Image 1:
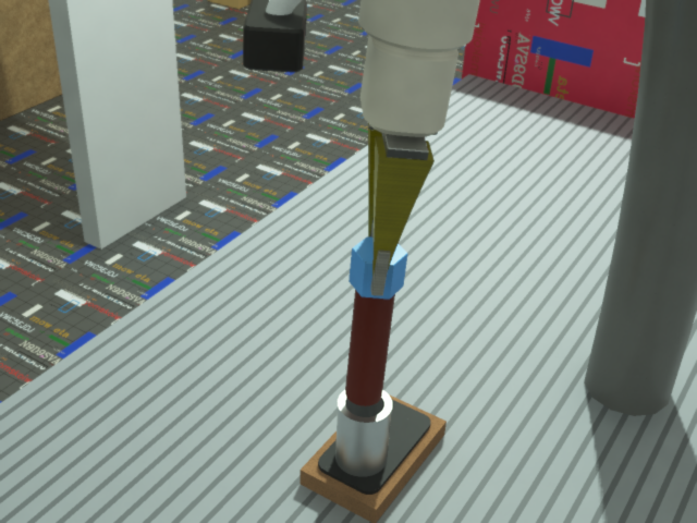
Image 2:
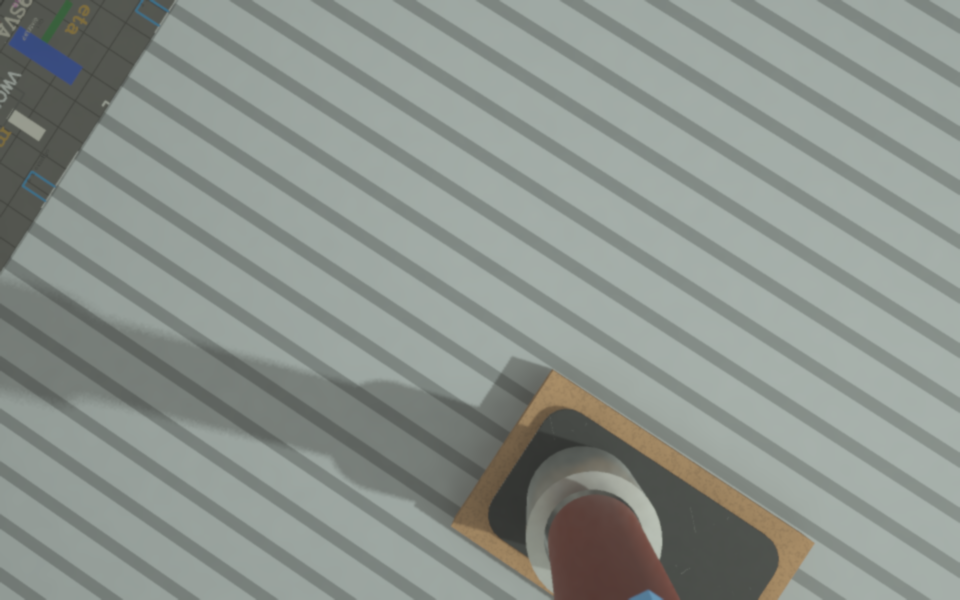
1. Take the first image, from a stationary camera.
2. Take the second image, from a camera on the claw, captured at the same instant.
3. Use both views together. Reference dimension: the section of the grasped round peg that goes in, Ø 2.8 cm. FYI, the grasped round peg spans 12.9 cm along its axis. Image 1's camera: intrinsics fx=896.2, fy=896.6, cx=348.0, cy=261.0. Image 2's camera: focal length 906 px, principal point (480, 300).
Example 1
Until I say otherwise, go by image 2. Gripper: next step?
Swing the grasped round peg's rear end 2° toward the top of the picture, pivoting on its tip. Move the grasped round peg 1.6 mm toward the bottom of the picture. Then guide it straight in.
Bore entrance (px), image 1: (365, 403)
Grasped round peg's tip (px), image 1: (363, 395)
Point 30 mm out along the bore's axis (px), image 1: (367, 373)
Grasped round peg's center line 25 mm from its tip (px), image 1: (366, 369)
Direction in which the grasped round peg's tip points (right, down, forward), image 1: [-0.08, 0.83, 0.55]
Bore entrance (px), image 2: (593, 539)
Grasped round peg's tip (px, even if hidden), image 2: (595, 540)
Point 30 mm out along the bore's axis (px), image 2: (601, 565)
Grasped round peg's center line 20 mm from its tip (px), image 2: (601, 560)
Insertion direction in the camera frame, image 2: [0.06, 0.03, 1.00]
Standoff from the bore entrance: 8.3 mm
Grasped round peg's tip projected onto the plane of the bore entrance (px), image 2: (593, 534)
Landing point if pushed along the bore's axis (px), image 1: (362, 403)
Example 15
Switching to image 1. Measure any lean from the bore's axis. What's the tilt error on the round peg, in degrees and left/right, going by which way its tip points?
2° left
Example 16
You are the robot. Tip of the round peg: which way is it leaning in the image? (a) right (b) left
b
